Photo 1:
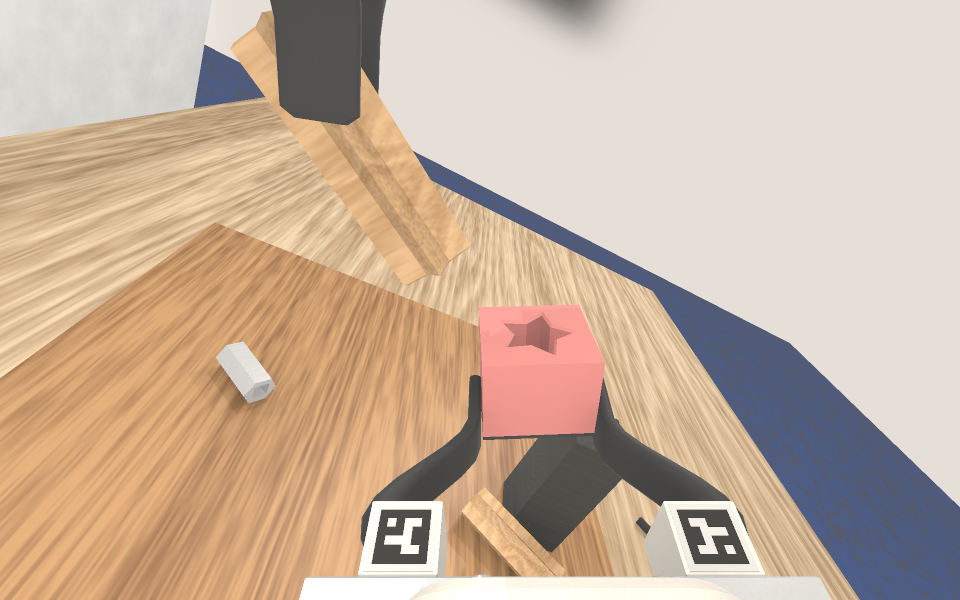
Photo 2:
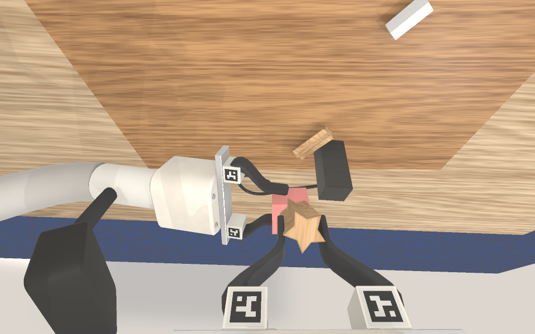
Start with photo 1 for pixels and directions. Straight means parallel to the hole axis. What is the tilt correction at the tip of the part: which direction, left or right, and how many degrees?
Left, 29°

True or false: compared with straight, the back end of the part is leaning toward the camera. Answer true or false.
true

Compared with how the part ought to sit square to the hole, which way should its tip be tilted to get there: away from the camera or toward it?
Toward it

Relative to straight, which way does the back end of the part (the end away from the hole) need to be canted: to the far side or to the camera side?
Far side

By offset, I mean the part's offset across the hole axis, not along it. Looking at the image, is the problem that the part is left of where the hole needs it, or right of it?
It's left of it.

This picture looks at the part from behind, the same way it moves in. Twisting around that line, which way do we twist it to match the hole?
Counterclockwise.

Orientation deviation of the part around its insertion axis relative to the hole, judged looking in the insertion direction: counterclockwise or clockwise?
clockwise

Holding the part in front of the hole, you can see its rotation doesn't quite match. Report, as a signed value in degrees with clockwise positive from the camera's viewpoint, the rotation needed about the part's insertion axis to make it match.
-9 degrees
